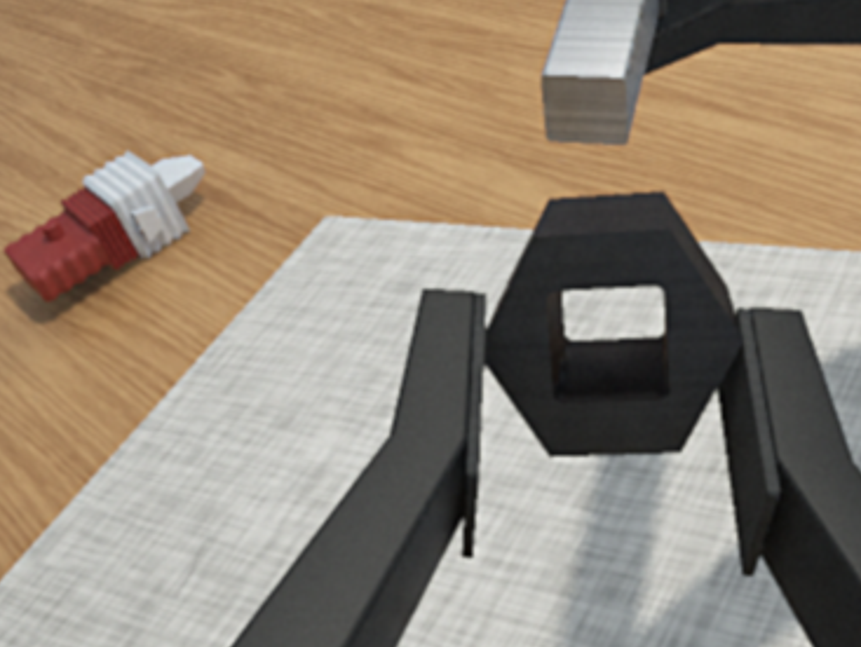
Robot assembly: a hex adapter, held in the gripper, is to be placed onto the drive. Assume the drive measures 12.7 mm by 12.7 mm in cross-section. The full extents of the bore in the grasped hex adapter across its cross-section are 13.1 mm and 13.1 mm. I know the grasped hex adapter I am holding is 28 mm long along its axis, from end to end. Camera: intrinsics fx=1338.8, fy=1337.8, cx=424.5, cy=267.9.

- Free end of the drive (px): x=584, y=110
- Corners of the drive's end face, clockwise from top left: x=539, y=74, x=625, y=77, x=628, y=146, x=546, y=141
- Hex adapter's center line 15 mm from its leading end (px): x=610, y=317
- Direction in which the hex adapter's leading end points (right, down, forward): [0.15, -0.21, 0.97]
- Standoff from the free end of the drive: 33.9 mm
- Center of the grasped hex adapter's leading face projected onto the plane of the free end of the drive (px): x=647, y=133
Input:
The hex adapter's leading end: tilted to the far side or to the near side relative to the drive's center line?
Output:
Far side
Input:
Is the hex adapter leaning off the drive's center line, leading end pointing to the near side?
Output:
No
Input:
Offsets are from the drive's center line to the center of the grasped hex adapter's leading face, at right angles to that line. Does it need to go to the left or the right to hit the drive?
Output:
left
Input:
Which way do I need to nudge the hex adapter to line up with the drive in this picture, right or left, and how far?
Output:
Left, 9.9 mm
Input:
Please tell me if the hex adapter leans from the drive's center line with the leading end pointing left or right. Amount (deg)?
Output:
Left, 1°
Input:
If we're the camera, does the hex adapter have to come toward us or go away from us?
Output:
toward us
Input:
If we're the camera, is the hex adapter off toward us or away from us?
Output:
away from us
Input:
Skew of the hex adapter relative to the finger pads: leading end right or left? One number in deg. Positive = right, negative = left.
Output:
6
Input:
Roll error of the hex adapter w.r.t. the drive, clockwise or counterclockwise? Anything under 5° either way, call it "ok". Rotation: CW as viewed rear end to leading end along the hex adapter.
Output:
ok
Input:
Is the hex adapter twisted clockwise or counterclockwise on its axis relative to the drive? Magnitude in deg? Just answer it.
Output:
Counterclockwise, 4°
